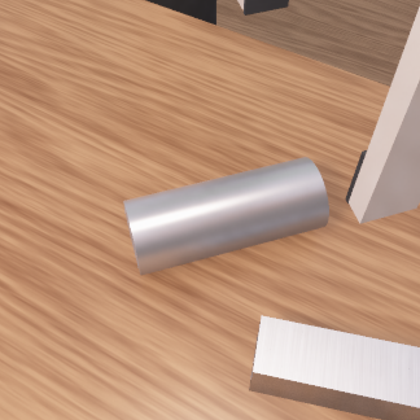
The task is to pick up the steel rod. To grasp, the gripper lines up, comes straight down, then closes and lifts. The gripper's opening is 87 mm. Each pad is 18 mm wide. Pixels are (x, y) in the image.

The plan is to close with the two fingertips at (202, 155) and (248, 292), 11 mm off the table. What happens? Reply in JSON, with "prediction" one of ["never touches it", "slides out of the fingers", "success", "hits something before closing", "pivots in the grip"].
{"prediction": "success"}
